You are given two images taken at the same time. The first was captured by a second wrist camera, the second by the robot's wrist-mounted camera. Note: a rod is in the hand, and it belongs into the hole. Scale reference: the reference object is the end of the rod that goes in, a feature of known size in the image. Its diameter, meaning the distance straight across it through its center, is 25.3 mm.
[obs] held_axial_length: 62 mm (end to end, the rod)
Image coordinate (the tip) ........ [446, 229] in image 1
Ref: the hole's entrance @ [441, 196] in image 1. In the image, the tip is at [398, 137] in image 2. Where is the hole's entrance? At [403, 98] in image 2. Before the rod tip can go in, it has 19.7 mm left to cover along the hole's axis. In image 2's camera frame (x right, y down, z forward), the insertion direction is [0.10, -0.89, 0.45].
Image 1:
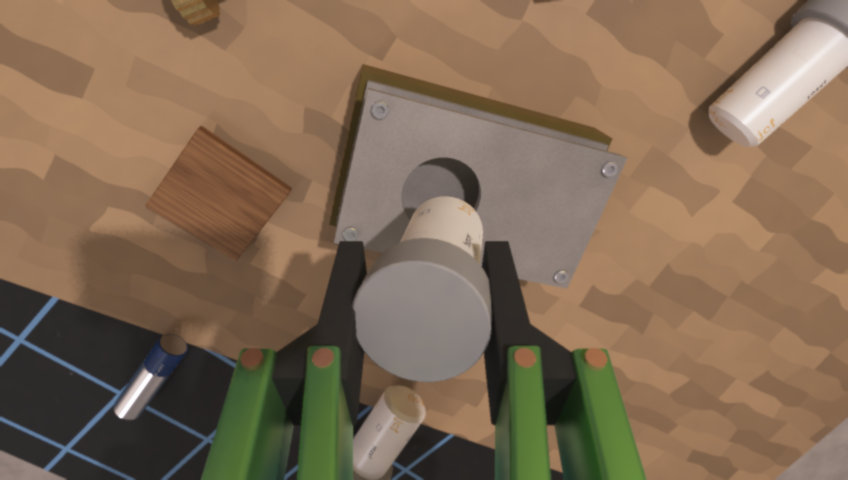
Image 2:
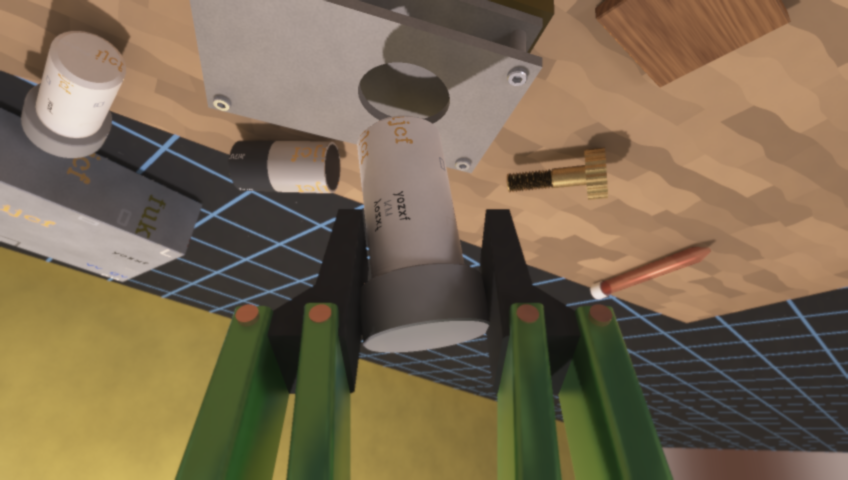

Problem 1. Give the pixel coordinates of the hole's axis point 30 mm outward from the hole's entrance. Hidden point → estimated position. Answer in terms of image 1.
[453, 230]
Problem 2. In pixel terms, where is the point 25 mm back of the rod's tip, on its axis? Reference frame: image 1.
[438, 259]
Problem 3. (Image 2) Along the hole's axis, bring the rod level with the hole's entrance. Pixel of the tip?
[406, 88]
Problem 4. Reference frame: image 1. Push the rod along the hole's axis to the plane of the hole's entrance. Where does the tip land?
[439, 207]
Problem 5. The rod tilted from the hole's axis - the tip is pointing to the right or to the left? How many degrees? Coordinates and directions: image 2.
14.5° left
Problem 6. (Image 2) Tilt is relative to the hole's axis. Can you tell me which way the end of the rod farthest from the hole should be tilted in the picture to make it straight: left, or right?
Left
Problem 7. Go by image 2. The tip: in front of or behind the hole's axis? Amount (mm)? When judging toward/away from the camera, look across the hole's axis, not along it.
4.5 mm in front
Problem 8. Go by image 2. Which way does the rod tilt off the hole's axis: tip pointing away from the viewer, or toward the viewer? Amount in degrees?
1.8° toward
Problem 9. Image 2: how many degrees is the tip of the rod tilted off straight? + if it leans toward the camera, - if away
+1.8°
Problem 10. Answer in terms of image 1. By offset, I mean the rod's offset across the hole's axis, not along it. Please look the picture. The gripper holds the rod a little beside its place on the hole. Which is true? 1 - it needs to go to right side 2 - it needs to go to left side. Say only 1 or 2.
1
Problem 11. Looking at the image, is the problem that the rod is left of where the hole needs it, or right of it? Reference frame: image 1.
It's left of it.
